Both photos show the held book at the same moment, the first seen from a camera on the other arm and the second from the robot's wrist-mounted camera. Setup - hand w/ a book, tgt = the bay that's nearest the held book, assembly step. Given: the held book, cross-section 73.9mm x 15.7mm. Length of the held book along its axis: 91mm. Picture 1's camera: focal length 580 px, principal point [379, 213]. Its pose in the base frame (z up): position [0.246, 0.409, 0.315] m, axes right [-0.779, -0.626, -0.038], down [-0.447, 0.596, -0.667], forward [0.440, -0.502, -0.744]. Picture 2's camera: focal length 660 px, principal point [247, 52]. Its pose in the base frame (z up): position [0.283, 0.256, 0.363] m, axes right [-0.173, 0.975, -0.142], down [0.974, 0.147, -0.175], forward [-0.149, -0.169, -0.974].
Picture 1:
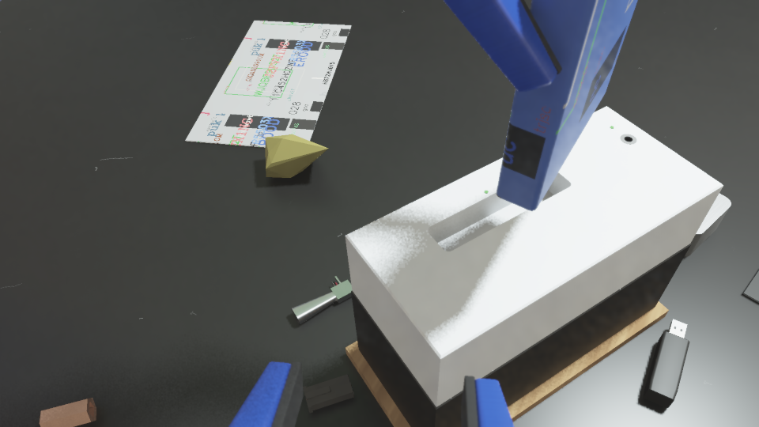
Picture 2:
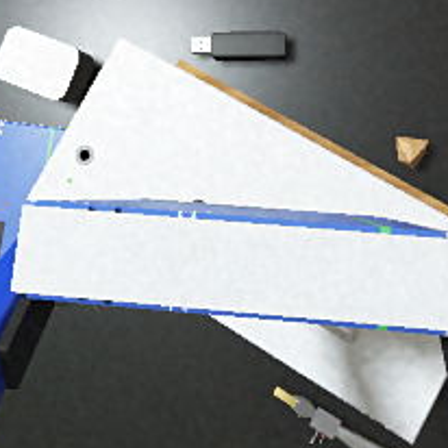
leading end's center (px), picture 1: [553, 141]
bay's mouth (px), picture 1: [501, 206]
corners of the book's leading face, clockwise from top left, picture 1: [572, 81], [603, 92], [531, 212], [496, 197]
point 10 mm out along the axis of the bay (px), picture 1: [504, 191]
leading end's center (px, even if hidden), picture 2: [261, 234]
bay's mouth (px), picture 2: [271, 268]
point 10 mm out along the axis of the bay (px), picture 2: [268, 272]
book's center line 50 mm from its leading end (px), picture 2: [253, 247]
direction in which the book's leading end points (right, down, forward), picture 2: [0.06, 0.21, 0.98]
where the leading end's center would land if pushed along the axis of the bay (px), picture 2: [277, 222]
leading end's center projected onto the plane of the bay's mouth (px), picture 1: [534, 221]
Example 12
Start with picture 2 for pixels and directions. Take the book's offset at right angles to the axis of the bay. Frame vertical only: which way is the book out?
Toward the top
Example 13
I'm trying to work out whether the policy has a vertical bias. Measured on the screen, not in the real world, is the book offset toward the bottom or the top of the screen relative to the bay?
Top
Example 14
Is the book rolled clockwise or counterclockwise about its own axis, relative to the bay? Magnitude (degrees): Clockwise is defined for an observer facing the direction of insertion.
counterclockwise, 25 degrees
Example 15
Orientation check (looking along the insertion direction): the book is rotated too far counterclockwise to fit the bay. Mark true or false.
True
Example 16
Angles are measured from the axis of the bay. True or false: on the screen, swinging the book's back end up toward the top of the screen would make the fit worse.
True
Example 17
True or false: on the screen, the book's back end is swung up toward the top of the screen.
True
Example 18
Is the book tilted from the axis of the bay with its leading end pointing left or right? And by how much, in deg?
left, 5 degrees
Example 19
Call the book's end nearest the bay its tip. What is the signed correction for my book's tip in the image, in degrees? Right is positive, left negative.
5°
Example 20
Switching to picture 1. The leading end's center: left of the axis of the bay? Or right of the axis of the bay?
right
